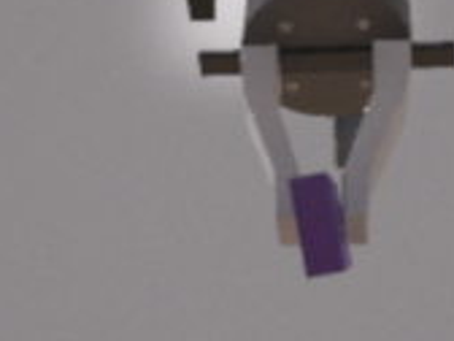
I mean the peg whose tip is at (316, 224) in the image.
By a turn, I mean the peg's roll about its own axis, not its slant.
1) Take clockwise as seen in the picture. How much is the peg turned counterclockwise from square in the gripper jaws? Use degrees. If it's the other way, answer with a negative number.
9
